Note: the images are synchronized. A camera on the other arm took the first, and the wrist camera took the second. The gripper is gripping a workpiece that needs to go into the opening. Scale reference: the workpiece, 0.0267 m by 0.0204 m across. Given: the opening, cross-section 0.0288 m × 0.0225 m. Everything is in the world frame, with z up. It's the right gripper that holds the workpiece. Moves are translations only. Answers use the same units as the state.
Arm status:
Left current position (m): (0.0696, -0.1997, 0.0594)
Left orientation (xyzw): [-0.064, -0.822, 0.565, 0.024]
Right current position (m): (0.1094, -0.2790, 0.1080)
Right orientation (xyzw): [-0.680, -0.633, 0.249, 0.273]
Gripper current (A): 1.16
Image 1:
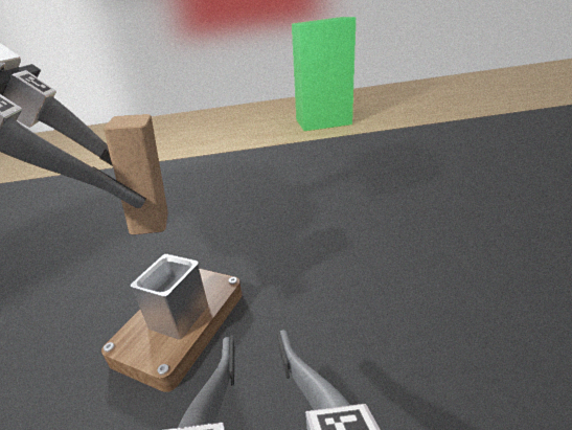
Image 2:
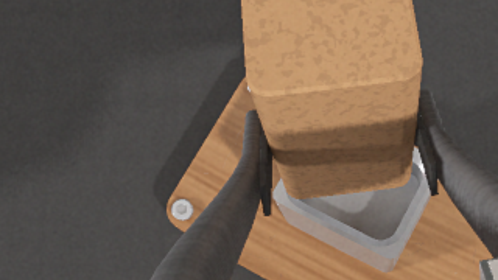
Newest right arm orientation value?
[-0.680, -0.633, 0.249, 0.273]
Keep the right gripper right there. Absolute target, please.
(0.1094, -0.2790, 0.1080)
